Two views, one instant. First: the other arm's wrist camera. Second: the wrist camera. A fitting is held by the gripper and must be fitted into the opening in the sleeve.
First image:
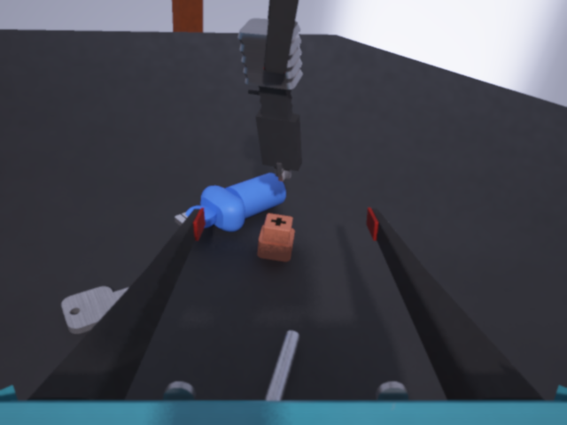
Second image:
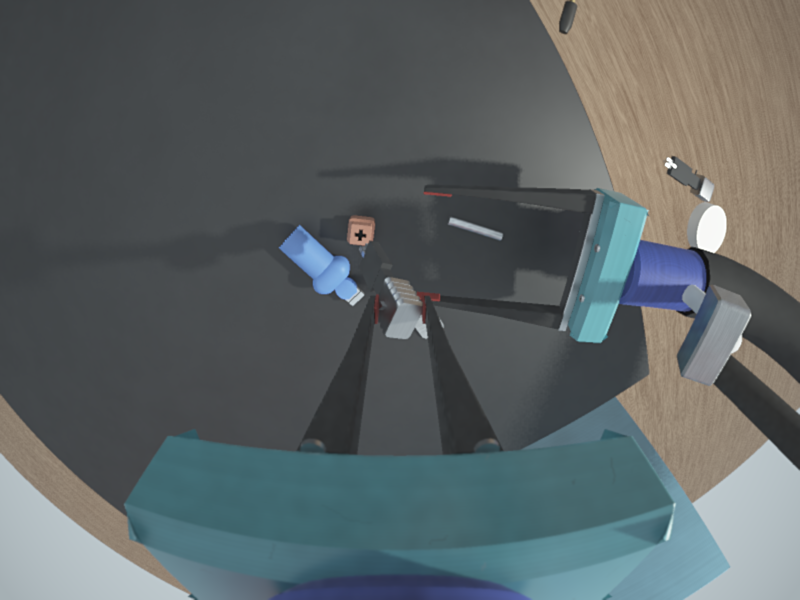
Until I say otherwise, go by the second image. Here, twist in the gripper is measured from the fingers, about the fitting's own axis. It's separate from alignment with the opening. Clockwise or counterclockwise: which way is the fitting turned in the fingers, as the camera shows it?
clockwise

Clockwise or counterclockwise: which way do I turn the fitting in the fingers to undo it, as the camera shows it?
counterclockwise

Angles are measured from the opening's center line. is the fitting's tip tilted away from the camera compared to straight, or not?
no

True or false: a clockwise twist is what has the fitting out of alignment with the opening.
True

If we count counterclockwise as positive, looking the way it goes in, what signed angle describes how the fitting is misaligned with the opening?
-13.1°

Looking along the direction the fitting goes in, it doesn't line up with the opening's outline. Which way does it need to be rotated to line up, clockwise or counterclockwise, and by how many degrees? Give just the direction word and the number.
counterclockwise 13.1

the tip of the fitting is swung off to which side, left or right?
left

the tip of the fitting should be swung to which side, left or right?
right

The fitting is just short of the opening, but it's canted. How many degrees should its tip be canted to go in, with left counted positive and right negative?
-16.1°

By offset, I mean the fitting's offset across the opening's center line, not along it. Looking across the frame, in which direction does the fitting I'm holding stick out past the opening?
To the right.
